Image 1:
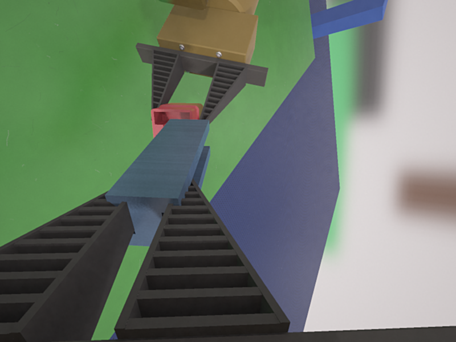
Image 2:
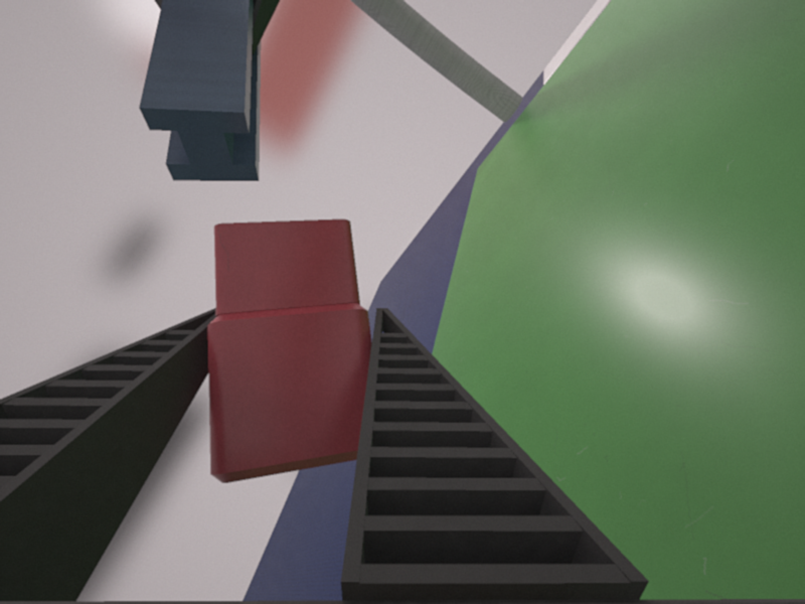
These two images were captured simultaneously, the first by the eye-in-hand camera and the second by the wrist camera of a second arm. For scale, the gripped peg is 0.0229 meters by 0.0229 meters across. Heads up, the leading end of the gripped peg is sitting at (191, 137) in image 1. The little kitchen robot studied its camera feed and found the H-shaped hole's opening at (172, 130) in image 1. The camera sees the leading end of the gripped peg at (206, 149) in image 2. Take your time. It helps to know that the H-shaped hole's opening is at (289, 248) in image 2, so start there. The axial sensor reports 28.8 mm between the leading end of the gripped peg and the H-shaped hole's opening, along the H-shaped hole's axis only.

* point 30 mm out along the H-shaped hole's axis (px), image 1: (159, 138)
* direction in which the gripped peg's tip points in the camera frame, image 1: [0.06, -0.53, 0.85]

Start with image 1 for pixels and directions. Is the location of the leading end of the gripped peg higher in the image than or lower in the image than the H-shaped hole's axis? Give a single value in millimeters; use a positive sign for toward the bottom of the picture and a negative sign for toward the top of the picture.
-0.6
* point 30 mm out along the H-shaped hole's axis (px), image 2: (281, 148)
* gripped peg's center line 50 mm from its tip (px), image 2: (217, 37)

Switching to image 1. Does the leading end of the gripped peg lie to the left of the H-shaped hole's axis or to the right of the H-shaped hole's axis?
right

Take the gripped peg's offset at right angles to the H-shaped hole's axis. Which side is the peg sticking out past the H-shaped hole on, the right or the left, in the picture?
right
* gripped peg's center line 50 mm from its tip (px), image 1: (167, 185)
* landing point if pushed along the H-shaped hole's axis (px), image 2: (208, 250)

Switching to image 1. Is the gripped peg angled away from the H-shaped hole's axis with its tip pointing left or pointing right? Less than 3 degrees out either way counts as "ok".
ok

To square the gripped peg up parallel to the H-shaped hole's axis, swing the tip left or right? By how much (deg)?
left, 1.8 degrees

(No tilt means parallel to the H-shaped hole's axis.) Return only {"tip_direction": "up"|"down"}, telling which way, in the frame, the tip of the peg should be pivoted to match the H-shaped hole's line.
{"tip_direction": "down"}

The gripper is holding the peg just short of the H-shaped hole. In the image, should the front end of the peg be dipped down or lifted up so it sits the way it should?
down
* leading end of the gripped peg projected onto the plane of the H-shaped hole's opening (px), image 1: (198, 129)
